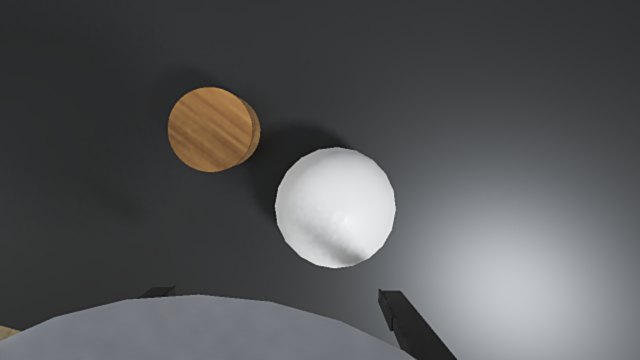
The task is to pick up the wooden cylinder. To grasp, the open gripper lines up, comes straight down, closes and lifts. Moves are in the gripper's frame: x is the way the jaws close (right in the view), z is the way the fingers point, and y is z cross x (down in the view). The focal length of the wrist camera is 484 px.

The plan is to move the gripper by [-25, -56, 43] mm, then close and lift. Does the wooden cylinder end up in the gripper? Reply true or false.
true
